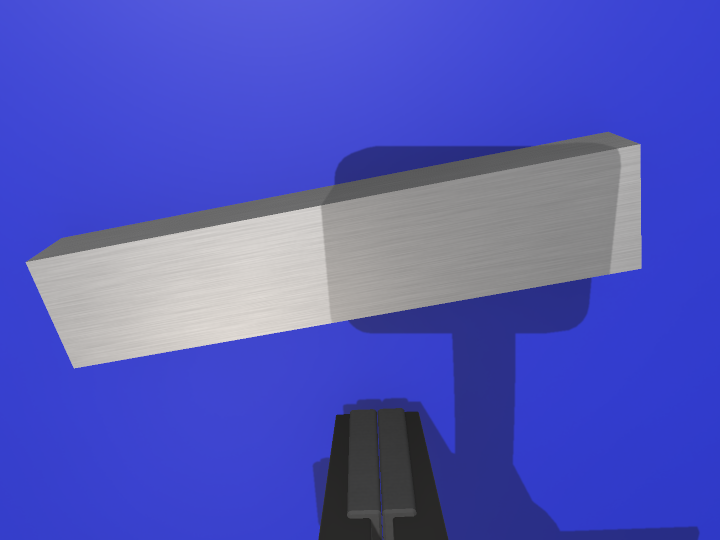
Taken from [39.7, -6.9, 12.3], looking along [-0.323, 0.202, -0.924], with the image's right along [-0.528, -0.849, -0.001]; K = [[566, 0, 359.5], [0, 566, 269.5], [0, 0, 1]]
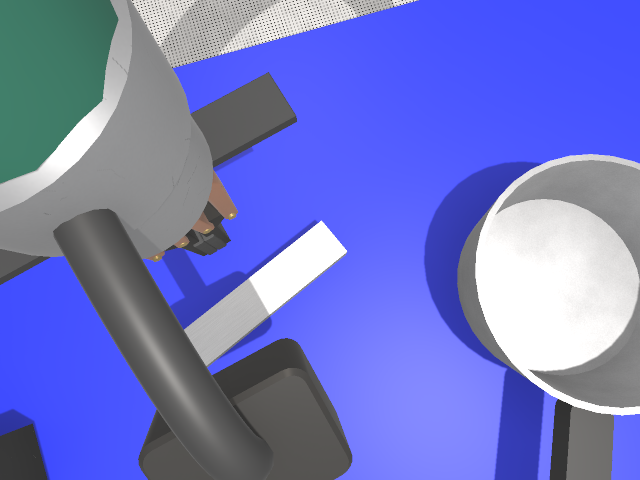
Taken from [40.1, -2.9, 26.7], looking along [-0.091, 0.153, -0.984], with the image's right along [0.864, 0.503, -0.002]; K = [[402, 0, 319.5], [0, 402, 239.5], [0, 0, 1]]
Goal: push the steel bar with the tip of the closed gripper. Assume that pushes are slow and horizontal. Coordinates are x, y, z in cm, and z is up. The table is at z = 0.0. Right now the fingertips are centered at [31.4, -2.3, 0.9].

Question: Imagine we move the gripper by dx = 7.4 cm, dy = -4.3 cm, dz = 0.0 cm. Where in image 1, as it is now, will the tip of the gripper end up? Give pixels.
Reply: [370, 82]

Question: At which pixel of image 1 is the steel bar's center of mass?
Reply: [335, 252]

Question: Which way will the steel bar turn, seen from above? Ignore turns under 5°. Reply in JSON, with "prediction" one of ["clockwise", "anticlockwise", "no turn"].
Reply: {"prediction": "anticlockwise"}

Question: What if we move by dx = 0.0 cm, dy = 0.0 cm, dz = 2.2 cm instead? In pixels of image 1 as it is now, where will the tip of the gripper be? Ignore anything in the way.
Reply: [381, 512]
